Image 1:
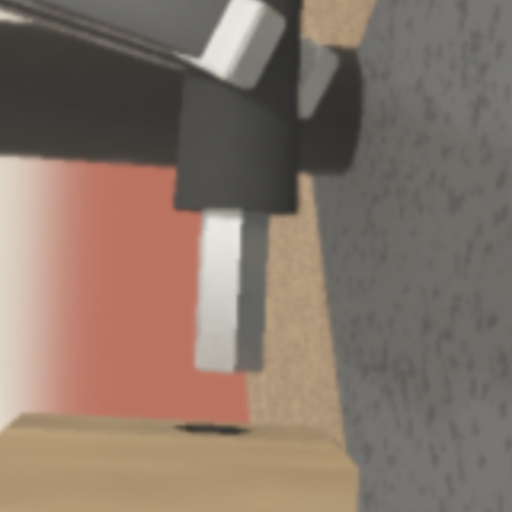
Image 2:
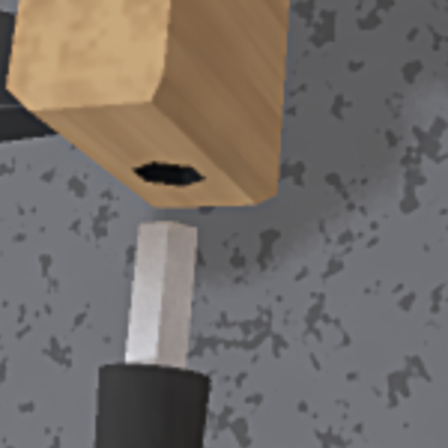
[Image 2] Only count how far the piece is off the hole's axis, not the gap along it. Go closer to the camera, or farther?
Closer.
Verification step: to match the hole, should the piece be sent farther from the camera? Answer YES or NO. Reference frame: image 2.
NO
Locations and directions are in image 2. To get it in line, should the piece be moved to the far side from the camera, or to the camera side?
To the camera side, 1.2 mm.
